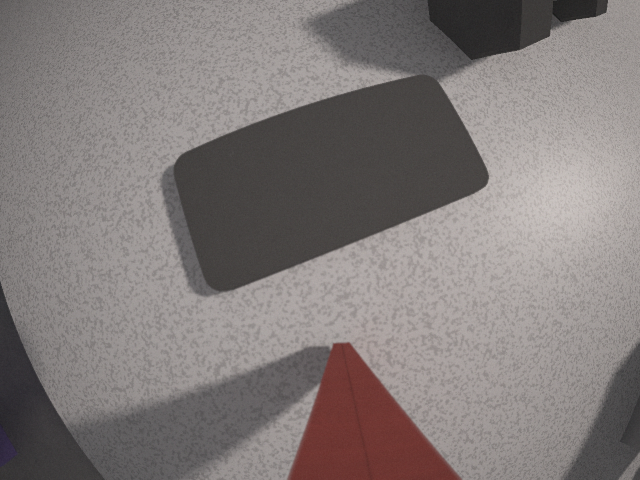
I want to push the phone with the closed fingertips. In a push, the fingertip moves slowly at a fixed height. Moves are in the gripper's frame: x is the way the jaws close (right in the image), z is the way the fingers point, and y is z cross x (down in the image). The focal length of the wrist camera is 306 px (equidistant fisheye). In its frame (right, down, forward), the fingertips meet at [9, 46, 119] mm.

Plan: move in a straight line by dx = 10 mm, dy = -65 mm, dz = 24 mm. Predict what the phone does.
It slides, and turns counterclockwise by about 10° (seen from above).

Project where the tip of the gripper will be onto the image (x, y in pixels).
[357, 186]

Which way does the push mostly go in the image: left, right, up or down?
up

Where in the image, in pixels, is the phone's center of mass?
[335, 168]
